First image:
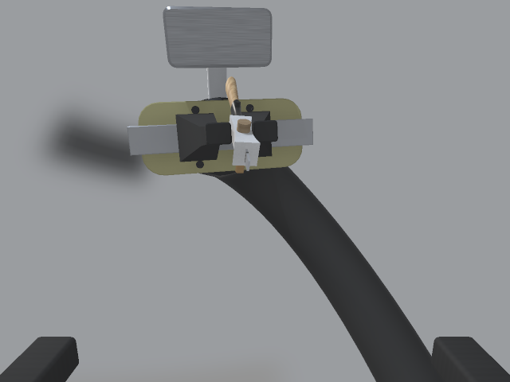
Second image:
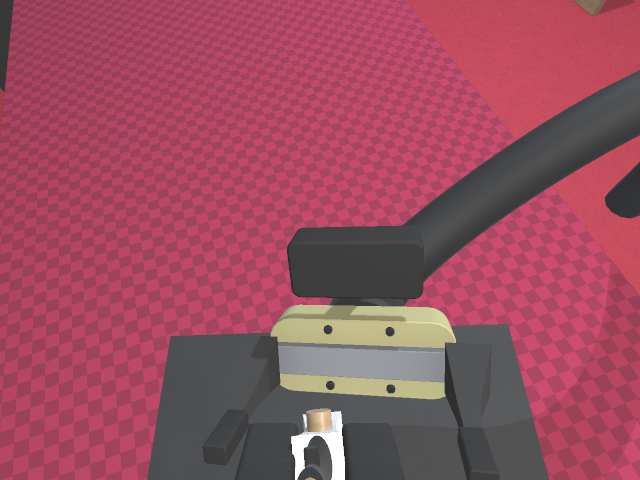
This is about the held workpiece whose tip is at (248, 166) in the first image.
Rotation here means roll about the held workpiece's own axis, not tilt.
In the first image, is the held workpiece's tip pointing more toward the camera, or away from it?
toward
